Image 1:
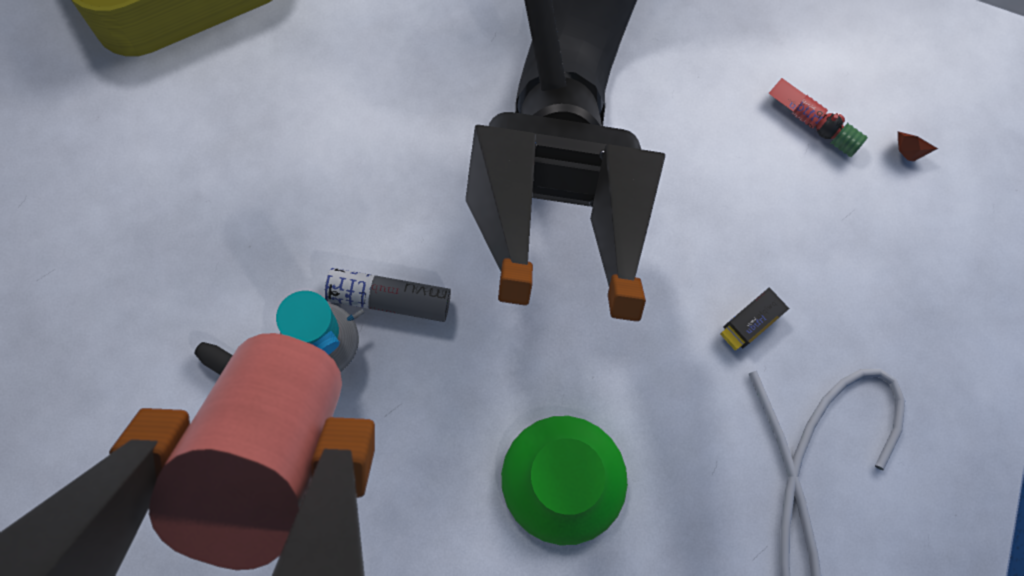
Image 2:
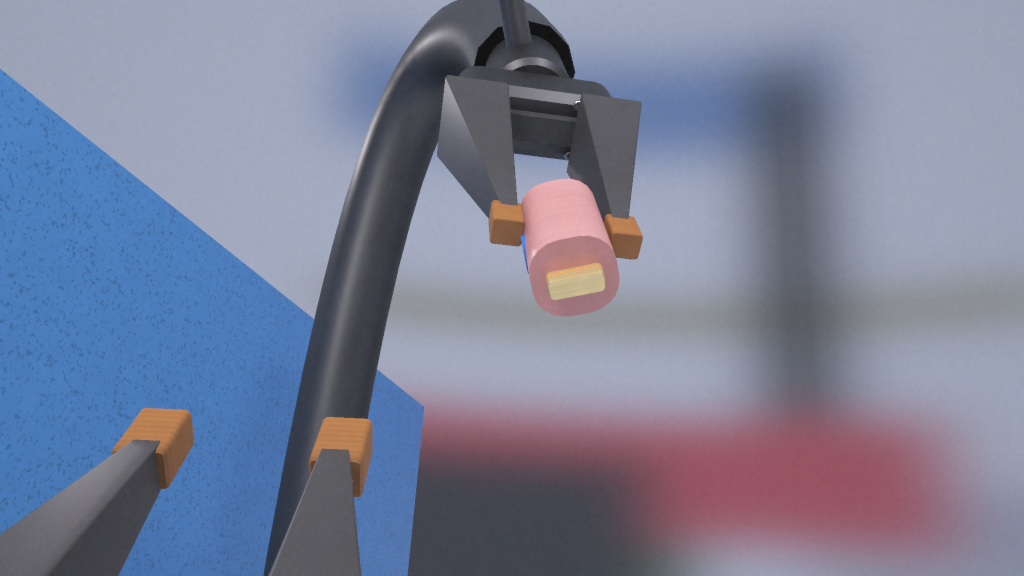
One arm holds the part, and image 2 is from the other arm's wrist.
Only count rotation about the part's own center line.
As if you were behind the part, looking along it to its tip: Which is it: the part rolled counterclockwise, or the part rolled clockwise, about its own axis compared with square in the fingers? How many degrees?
Clockwise, 20 deg
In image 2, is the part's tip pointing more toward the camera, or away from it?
Toward
